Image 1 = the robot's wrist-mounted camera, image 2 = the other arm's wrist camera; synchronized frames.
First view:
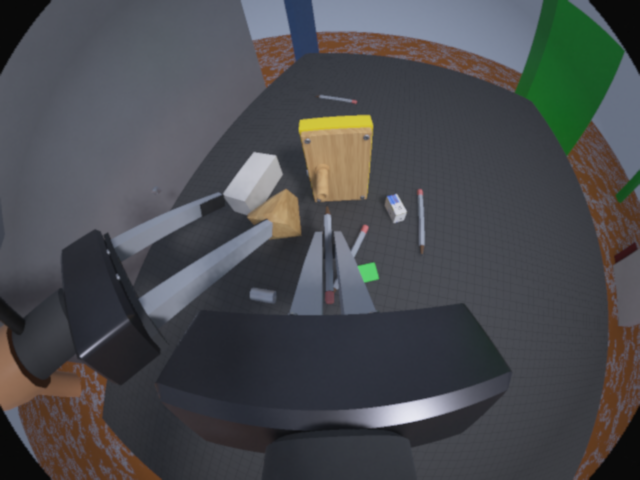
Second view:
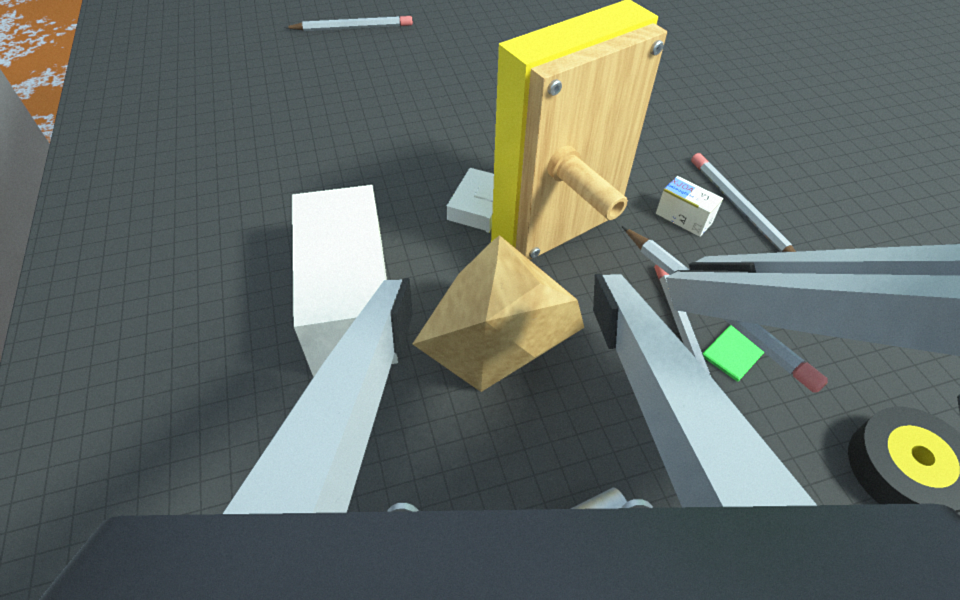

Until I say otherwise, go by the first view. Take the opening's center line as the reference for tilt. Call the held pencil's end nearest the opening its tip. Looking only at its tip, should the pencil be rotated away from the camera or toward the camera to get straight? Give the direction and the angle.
Toward the camera, 2°
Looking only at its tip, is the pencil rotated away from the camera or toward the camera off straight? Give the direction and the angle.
Away from the camera, 2°
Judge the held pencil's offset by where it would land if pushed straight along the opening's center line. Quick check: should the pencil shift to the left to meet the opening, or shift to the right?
It should shift to the left.
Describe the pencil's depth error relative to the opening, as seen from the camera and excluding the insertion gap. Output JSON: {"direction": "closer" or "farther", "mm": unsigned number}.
{"direction": "farther", "mm": 10.4}
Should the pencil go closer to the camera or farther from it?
Closer
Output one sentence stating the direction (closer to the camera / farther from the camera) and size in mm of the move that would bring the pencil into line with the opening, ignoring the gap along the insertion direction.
Move it 10.4 mm closer to the camera.
